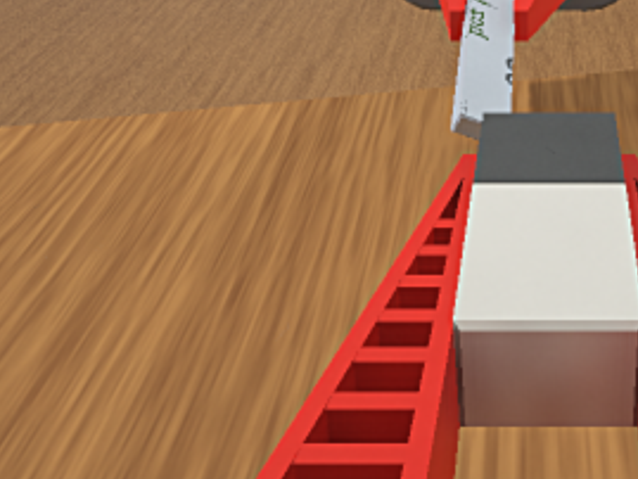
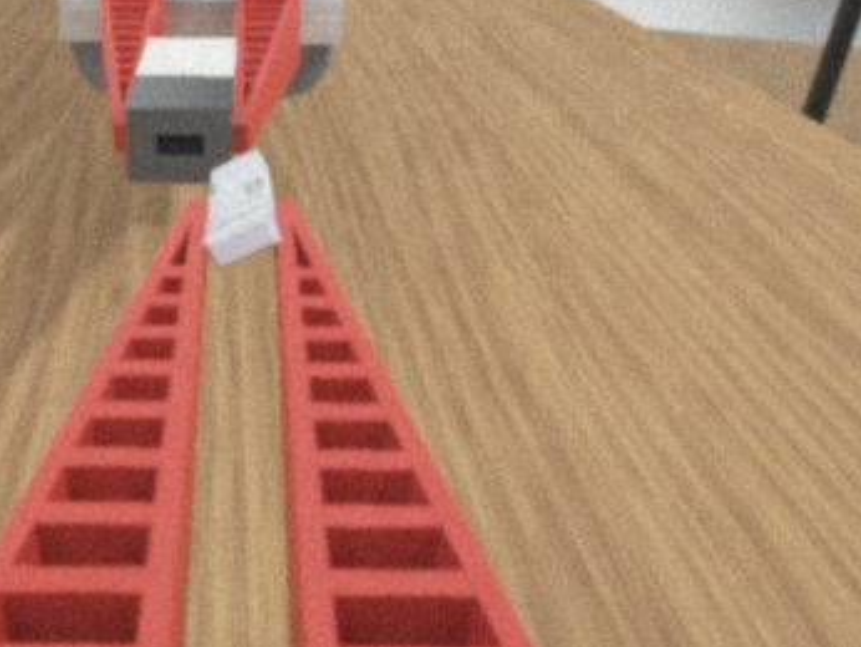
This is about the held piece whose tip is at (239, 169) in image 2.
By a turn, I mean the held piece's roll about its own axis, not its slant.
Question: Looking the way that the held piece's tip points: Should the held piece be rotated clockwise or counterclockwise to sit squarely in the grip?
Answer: clockwise
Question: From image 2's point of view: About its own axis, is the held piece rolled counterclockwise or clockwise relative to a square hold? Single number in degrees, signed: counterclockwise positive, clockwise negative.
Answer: 26
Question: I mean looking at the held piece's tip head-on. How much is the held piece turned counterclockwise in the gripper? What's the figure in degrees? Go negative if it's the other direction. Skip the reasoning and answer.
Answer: -26
